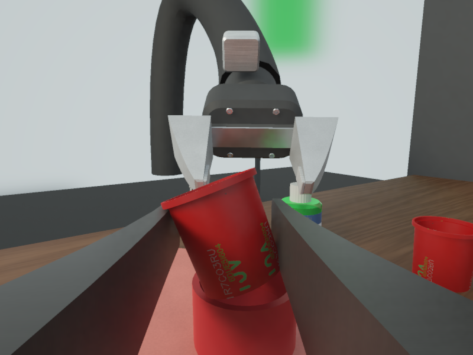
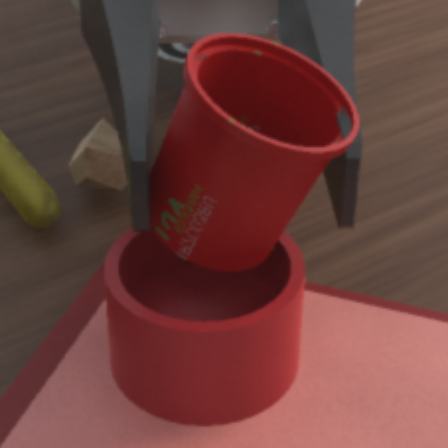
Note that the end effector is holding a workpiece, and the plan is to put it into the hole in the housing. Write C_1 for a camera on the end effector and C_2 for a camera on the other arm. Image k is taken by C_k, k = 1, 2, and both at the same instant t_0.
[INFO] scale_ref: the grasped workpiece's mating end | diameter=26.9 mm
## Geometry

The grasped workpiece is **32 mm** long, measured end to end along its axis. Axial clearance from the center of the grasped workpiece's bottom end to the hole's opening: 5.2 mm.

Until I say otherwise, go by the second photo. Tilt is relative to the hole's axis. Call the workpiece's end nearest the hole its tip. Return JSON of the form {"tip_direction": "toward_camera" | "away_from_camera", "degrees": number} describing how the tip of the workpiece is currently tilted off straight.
{"tip_direction": "away_from_camera", "degrees": 7.2}
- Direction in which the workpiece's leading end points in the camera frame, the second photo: [-0.36, 0.76, 0.54]
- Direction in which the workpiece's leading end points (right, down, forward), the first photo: [0.36, 0.93, 0.04]
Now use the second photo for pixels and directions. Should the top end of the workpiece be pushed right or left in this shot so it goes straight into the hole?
Left.
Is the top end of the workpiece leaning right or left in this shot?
Right.
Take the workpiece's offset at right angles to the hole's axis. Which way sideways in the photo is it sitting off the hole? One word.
right
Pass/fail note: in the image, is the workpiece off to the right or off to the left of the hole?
Off to the right
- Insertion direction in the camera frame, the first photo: [0.00, 0.99, 0.17]
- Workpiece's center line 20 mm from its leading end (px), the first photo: [221, 219]
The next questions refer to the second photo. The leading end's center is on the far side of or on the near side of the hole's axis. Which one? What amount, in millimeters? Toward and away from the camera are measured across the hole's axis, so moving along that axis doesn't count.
8 mm to the far side
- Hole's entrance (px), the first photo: [244, 278]
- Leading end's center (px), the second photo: [208, 217]
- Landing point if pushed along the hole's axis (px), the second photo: [208, 239]
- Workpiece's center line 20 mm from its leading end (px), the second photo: [248, 140]
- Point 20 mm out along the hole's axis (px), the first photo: [244, 224]
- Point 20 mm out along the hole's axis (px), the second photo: [205, 173]
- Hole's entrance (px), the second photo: [204, 263]
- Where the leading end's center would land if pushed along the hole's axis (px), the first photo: [243, 290]
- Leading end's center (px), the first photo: [243, 275]
